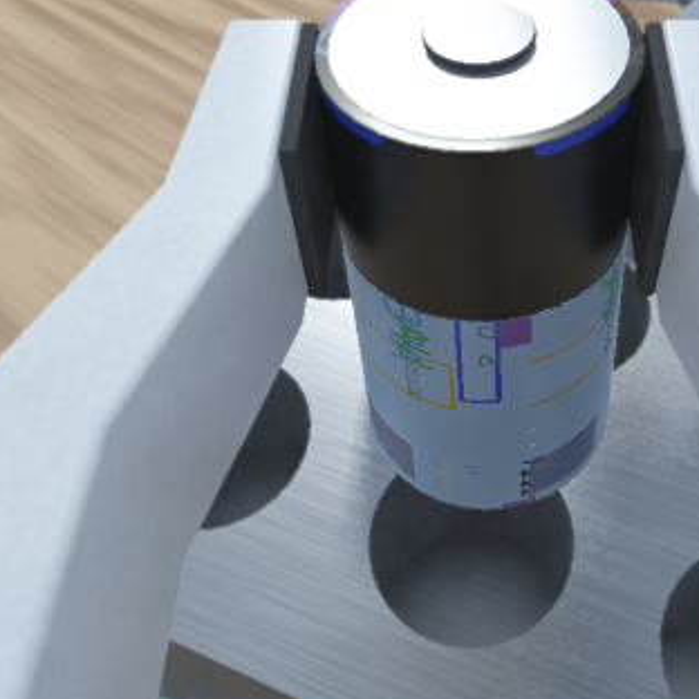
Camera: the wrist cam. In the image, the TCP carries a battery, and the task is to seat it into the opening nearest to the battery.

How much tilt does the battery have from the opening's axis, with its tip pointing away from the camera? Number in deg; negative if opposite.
-4

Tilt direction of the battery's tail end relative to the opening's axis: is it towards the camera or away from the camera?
away

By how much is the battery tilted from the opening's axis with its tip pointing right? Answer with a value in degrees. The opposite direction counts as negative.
+1

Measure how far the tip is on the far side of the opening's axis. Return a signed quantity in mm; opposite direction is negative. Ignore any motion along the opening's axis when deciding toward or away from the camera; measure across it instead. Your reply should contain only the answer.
+2

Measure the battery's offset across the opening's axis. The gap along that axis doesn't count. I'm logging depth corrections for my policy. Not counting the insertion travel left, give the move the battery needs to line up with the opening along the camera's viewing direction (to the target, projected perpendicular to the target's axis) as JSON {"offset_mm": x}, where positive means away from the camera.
{"offset_mm": -2}
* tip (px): (489, 397)
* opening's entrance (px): (471, 537)
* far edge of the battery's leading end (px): (486, 303)
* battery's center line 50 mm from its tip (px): (481, 123)
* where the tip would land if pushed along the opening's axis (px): (489, 522)
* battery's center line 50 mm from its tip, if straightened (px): (487, 146)
